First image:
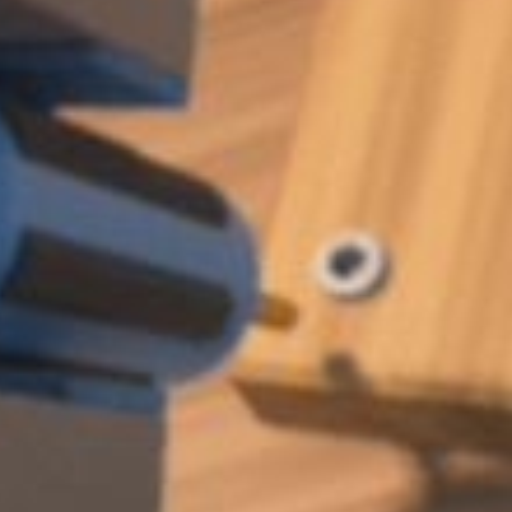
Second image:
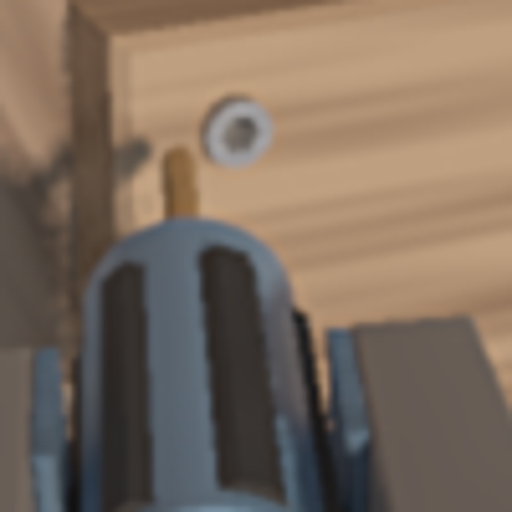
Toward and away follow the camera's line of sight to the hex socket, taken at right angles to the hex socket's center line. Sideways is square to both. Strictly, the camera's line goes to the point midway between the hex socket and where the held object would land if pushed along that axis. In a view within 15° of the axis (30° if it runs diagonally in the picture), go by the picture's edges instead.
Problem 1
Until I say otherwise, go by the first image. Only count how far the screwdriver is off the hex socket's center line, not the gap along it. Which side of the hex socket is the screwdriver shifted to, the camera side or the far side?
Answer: The camera side, 6.4 mm.

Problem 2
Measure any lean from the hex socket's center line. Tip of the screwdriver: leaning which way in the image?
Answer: Right

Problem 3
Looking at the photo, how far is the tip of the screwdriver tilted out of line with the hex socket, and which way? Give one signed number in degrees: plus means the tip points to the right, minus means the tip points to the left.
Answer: 13°

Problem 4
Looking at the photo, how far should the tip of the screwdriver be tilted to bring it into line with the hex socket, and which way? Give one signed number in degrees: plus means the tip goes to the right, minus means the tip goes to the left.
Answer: -13°

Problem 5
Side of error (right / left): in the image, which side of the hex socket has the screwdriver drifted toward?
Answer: Left

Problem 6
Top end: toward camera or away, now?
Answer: toward

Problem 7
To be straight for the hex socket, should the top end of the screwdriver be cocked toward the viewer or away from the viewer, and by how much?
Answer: Away from the viewer, 15°
